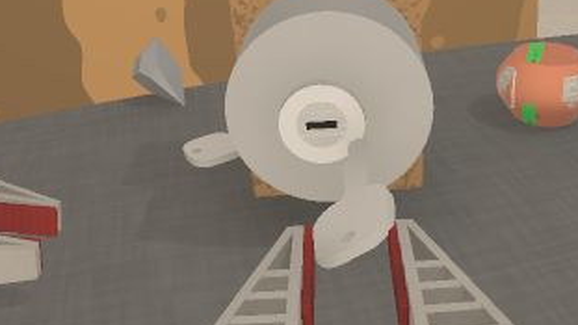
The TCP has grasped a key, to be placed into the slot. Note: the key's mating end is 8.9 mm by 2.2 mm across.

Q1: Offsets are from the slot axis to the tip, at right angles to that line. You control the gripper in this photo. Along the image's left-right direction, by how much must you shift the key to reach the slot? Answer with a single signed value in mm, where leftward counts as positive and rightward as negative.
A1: +10 mm
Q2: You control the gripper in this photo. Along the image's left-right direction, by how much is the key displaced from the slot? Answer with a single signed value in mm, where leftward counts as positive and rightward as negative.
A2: -10 mm
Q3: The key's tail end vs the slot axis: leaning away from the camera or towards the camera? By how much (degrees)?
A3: Away, 3 deg
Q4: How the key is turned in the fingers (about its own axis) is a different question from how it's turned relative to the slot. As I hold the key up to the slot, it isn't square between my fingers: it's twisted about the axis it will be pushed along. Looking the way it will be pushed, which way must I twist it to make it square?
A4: Clockwise
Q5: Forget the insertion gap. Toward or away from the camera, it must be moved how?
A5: Toward the camera
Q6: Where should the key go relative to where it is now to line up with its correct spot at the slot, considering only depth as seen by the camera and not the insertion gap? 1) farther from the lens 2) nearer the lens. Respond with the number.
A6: 2
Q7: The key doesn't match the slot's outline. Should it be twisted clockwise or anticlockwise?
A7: clockwise
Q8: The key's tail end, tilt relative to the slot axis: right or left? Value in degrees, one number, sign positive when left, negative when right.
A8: 2
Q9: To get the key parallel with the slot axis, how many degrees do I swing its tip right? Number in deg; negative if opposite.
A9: -2
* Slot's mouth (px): [321, 125]
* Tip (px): [355, 143]
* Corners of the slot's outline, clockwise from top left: [305, 122], [336, 120], [337, 127], [306, 129]
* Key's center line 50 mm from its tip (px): [351, 246]
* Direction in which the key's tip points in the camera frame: [0.04, -0.54, 0.84]
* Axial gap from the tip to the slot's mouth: 0 mm
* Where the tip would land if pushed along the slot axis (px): [355, 142]
